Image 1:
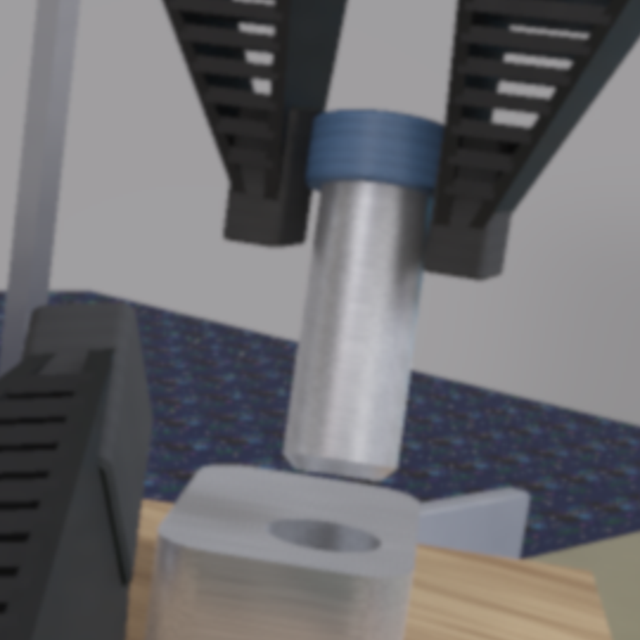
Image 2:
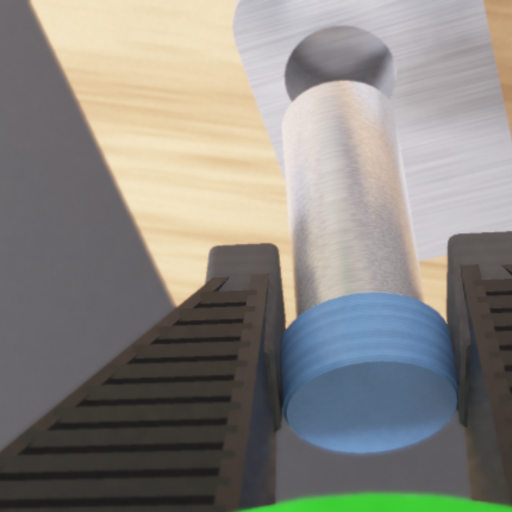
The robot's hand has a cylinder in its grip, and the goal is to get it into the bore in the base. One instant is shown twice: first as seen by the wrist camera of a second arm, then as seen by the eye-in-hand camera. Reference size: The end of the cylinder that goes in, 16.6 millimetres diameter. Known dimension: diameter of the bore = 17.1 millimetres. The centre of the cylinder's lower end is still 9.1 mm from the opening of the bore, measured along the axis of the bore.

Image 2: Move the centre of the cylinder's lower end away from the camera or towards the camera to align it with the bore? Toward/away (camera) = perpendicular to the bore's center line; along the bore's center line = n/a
Towards
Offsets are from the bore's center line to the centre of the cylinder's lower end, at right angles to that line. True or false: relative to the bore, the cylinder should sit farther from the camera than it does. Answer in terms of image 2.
False
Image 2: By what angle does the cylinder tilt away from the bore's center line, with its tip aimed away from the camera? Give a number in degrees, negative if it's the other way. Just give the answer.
-12.4
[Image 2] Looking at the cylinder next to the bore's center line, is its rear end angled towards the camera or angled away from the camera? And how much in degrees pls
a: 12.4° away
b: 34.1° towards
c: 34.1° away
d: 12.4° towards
a
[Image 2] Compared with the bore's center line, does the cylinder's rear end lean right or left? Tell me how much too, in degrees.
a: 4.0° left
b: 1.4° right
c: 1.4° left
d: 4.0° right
d
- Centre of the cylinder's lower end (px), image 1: (337, 474)
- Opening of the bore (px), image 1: (323, 535)
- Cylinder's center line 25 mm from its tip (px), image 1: (361, 304)
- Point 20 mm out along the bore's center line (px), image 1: (342, 401)
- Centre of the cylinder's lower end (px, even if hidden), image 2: (337, 115)
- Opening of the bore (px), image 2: (340, 77)
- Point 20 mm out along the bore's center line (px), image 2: (341, 147)
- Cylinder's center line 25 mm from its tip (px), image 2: (352, 243)
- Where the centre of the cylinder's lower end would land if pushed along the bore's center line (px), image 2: (337, 84)
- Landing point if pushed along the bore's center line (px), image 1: (329, 534)
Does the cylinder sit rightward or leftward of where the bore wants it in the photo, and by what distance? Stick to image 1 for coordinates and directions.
Rightward, 1 mm
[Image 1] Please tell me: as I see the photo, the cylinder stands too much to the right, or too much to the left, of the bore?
Too much to the right
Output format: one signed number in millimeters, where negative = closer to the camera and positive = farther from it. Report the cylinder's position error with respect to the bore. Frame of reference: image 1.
1
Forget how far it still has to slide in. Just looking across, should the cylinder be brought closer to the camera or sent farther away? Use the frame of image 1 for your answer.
closer
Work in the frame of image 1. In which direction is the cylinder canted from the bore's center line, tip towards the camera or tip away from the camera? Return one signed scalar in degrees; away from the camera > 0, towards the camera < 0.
-13.1
